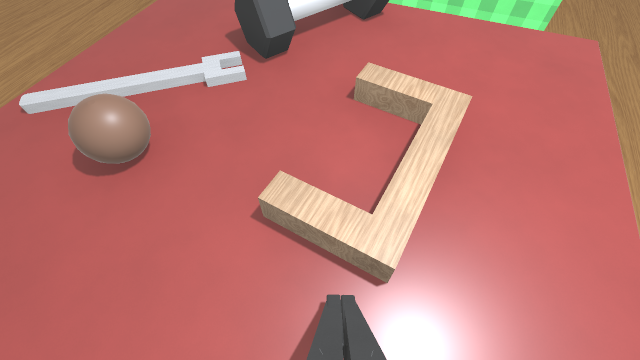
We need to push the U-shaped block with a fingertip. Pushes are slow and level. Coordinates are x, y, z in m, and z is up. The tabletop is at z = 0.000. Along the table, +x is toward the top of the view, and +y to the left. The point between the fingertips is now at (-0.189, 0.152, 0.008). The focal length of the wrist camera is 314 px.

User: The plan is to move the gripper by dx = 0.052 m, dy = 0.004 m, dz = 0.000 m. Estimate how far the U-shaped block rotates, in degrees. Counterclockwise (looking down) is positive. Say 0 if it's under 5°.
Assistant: -7

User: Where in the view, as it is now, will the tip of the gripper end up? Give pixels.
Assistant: (330, 220)

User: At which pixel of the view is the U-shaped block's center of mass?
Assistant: (392, 158)

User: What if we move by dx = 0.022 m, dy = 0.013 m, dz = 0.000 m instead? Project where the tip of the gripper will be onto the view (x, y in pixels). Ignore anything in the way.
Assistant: (317, 264)
